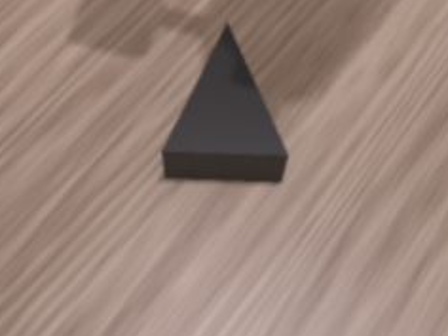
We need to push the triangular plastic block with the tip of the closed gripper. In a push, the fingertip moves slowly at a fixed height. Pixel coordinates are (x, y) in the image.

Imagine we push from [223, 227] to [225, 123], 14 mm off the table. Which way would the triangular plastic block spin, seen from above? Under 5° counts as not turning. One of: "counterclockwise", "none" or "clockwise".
none

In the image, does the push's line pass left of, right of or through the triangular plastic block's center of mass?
Through it

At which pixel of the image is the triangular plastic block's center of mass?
[224, 121]
